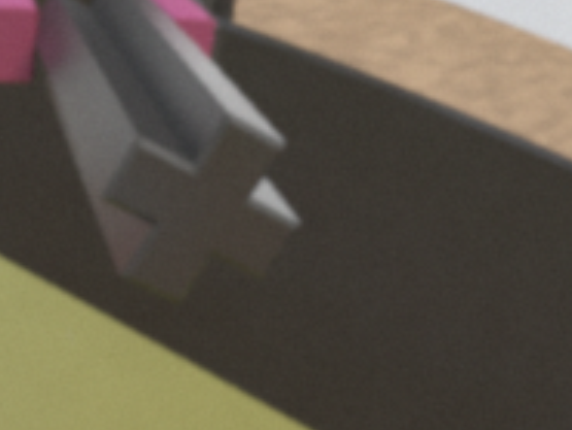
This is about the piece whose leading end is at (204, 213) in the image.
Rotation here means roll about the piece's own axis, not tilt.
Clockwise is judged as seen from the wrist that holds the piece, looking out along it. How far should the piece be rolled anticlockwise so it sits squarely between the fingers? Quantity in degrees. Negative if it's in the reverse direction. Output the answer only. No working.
-25
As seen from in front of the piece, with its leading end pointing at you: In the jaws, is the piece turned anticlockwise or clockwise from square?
Clockwise
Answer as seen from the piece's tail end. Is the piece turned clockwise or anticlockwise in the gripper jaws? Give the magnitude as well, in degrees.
25° anticlockwise
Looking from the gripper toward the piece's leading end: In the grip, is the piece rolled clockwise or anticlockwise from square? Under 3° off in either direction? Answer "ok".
Anticlockwise
